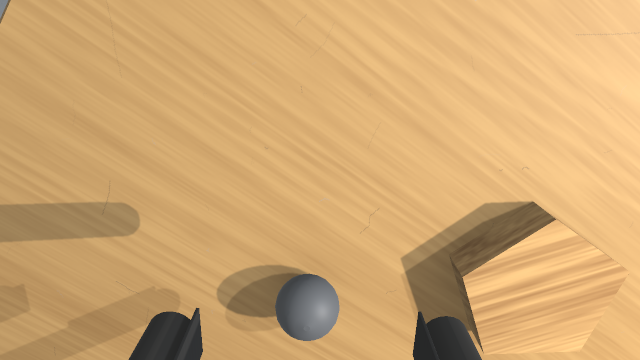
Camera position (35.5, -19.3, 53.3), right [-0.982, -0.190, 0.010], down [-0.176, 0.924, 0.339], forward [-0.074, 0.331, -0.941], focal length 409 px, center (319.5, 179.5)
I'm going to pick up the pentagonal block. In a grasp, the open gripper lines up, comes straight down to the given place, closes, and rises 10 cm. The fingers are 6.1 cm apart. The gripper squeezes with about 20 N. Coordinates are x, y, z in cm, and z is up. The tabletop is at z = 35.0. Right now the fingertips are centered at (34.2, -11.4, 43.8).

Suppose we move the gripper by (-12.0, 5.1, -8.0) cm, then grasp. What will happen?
It's held firmly, and lifts cleanly.

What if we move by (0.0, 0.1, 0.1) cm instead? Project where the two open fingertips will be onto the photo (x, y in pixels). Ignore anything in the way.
(200, 334) and (414, 338)

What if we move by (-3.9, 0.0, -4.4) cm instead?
(330, 268) and (485, 271)

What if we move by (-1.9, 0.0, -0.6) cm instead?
(270, 324) and (472, 327)

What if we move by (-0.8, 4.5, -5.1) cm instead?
(241, 334) and (379, 337)
